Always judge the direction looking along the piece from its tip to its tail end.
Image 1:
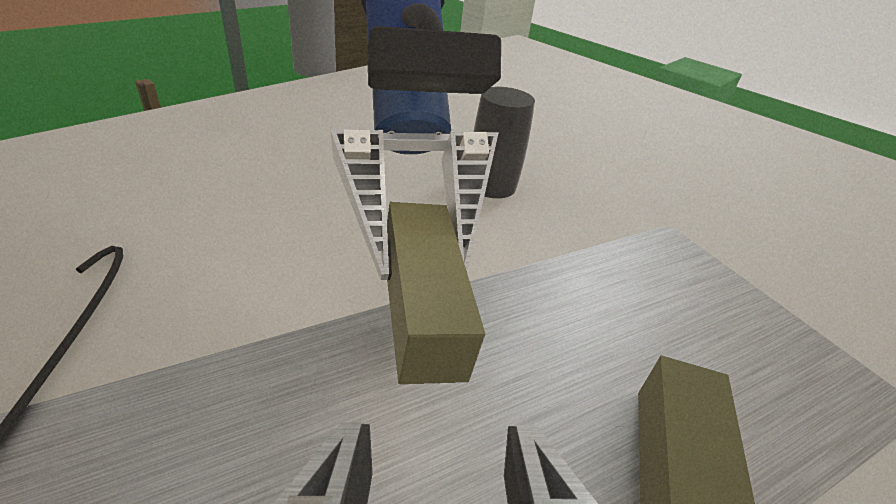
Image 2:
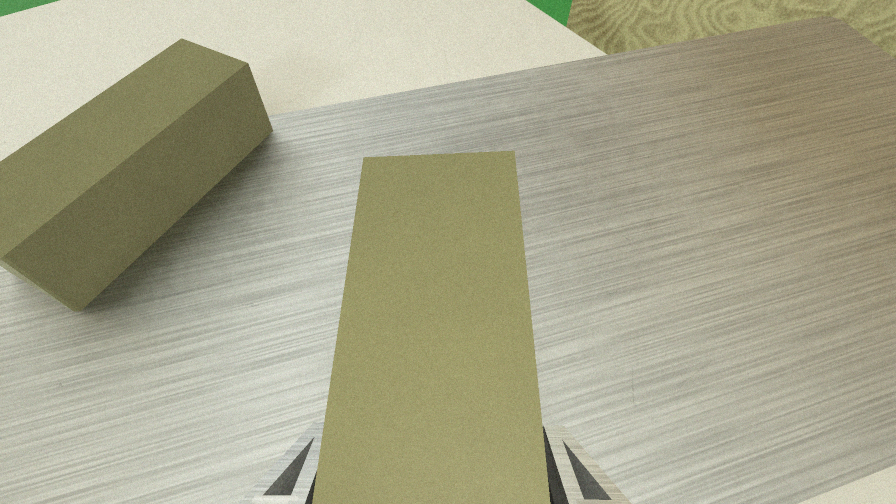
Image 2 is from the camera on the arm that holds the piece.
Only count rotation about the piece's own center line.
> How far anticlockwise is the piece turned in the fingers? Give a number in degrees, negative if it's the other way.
-5
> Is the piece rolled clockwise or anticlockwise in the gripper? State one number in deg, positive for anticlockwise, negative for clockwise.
-5
